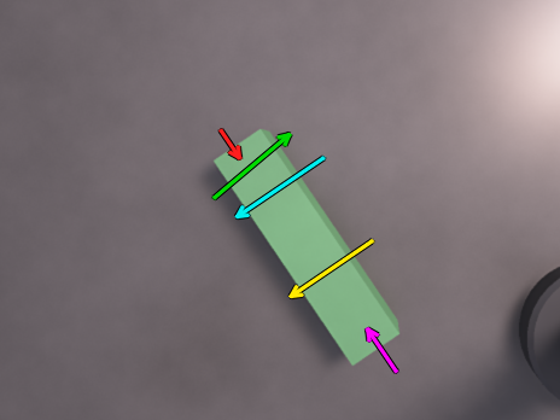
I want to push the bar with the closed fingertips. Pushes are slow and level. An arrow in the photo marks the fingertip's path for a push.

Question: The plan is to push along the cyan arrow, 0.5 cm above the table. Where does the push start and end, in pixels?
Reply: From (323, 158) to (237, 216)

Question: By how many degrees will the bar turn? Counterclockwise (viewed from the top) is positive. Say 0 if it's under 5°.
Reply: 35
